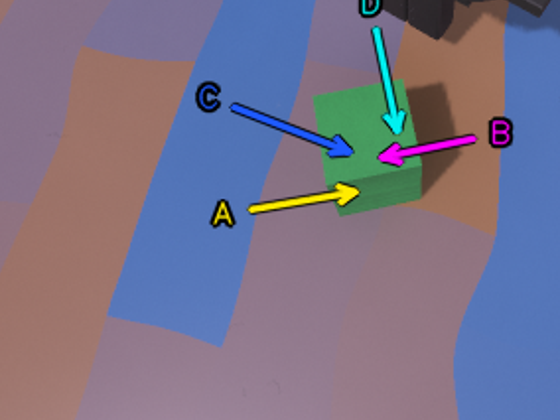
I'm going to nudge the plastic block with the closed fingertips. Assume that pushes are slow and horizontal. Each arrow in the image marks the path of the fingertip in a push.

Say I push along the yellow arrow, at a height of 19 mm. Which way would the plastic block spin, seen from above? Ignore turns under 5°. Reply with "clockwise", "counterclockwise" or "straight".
counterclockwise
